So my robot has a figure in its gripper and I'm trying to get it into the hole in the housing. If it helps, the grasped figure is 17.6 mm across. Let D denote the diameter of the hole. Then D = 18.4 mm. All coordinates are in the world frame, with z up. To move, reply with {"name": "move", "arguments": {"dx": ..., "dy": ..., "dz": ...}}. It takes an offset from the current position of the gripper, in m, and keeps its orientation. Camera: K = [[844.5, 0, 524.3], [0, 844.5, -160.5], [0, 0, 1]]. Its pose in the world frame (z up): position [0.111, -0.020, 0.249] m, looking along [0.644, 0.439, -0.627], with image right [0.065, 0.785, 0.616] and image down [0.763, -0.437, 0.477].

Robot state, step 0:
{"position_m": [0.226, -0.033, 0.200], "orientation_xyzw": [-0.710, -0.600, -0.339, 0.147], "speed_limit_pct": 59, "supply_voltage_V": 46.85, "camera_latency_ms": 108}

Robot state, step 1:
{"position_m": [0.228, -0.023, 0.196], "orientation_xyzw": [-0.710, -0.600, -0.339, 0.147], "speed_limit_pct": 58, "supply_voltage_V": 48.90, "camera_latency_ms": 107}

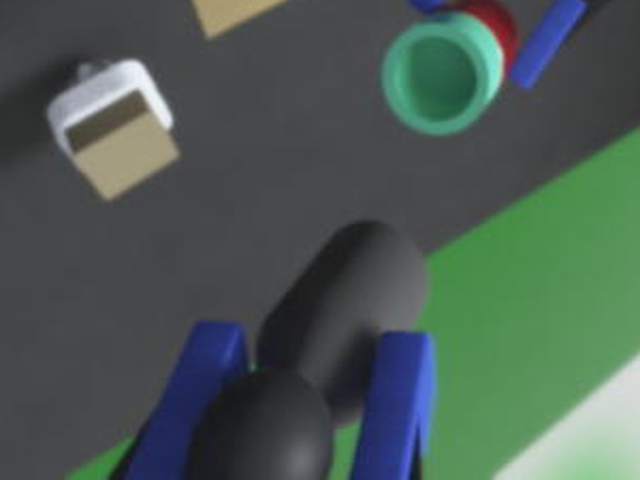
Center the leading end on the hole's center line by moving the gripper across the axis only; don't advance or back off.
{"name": "move", "arguments": {"dx": -0.011, "dy": 0.003, "dz": -0.010}}
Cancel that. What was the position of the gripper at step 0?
[0.226, -0.033, 0.200]
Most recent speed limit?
58%
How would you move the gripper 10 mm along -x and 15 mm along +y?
{"name": "move", "arguments": {"dx": -0.010, "dy": 0.015, "dz": 0.000}}
